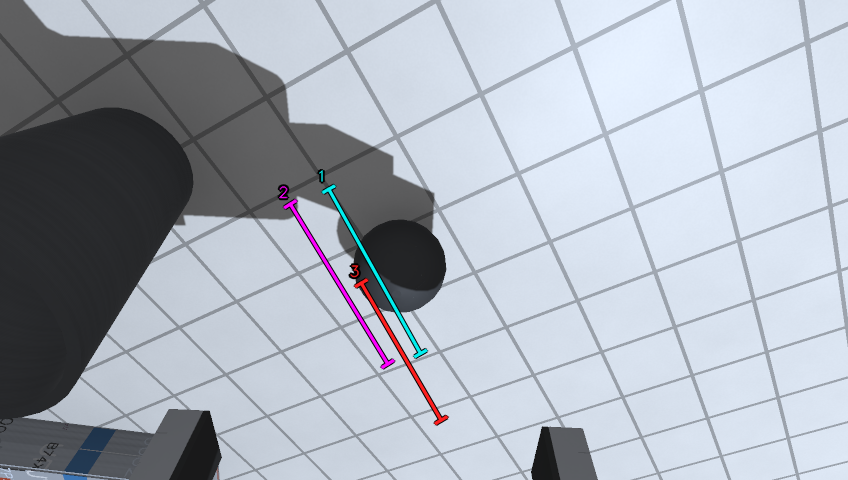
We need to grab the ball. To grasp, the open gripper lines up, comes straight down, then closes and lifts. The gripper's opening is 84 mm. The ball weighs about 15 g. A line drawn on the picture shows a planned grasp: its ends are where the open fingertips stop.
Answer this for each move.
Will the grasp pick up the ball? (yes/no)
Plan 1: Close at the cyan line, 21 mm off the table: yes
